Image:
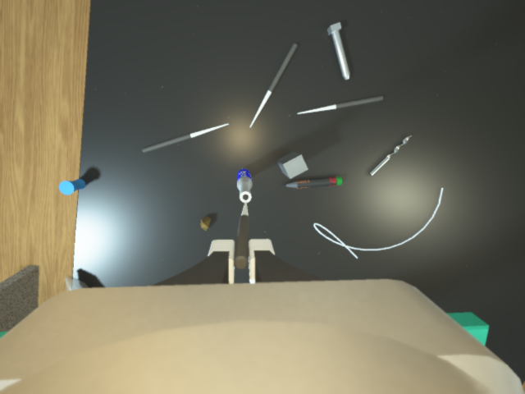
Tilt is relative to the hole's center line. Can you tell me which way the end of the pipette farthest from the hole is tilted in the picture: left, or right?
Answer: Left
